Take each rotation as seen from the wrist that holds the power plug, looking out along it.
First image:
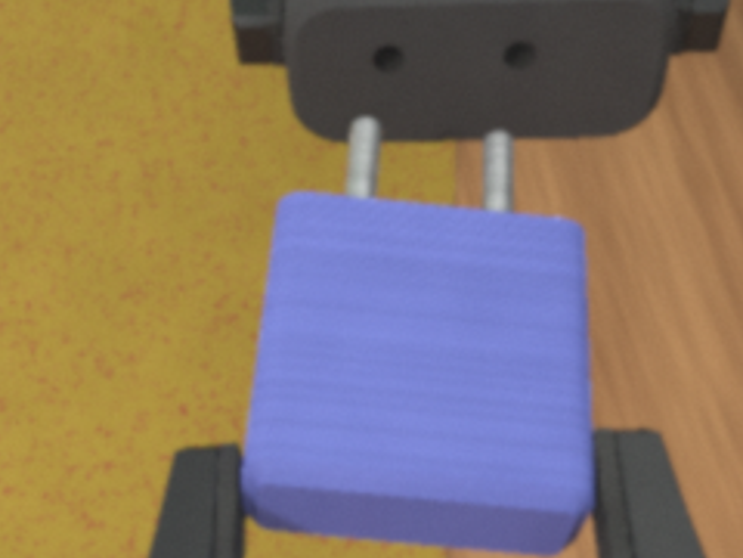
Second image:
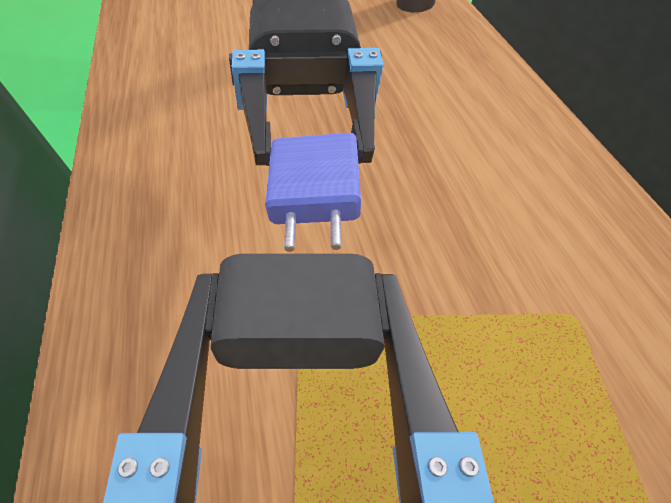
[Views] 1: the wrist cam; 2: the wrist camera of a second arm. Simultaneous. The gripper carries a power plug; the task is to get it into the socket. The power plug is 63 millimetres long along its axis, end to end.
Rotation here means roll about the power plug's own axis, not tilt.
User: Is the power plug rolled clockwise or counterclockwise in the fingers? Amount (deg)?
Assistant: 7.1° clockwise

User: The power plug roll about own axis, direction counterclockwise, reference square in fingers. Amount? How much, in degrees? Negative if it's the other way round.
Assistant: -7.1
